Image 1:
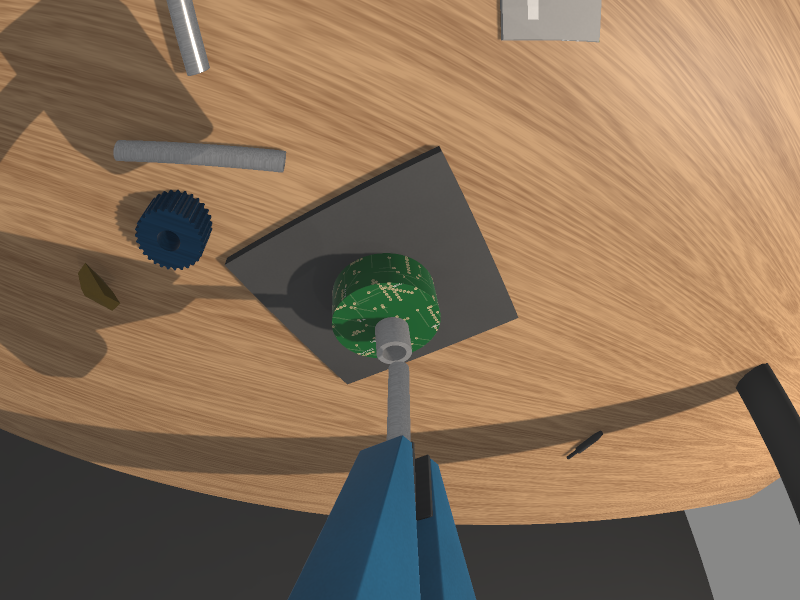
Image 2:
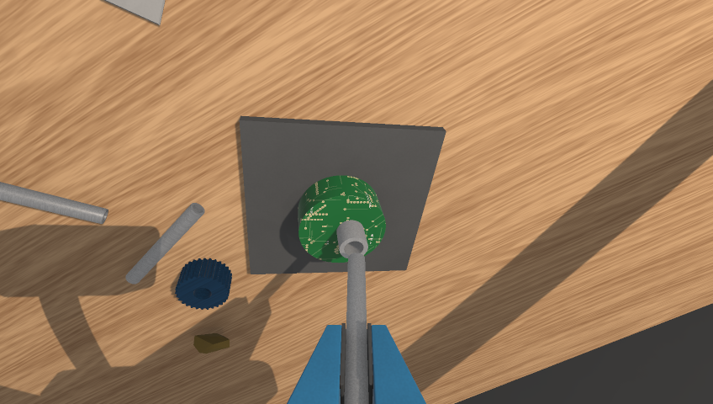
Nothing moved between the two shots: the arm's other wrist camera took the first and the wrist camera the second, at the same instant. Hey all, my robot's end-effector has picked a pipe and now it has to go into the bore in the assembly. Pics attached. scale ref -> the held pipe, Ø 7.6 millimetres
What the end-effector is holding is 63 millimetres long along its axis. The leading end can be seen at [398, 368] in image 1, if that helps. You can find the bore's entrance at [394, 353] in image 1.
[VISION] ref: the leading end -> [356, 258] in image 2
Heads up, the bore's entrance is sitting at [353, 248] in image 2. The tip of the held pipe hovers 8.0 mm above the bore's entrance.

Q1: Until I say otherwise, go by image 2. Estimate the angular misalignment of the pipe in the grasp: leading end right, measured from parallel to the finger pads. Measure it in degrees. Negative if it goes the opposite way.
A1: 0
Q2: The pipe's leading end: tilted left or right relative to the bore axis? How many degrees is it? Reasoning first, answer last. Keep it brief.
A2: Leading end at [356, 258]
50 mm back along its center line: [356, 367]
If it were straight, that would be at [378, 365]
The difference has a component of 22.3 px left
At about 2.99 px/mm, that's 22.3 / 2.99 = 7.5 mm
Its back end leans asin(7.5 / 50) = 9° that way, so its leading end points right
Final answer: Right, 9°
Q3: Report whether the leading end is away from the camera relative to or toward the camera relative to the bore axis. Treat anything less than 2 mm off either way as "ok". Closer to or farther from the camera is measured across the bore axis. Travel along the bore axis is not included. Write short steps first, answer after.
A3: Image 2: leading end at [356, 258], bore at [353, 248]
Image 1: leading end at [398, 368], bore at [394, 353]
Let g be the gap along the axis, d the offset away from image 2's camera, and s the offset to the right in image 2
s ≈ 0.2 mm
In image 2 it looks 4.7 mm out along the axis: 0.7 g + 0.72 d = 4.7
In image 1 it looks 1.0 mm across the axis (right is positive): -0.78 d + 0.63 s = 1.0
Solving: g = 7.9 mm, d = -1.1 mm
Final answer: ok
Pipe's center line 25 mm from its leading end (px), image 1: [398, 422]
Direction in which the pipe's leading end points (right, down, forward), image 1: [0.00, -0.60, 0.80]
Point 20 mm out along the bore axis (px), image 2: [360, 281]
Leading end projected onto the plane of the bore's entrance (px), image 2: [353, 246]
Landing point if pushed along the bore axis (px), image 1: [397, 352]
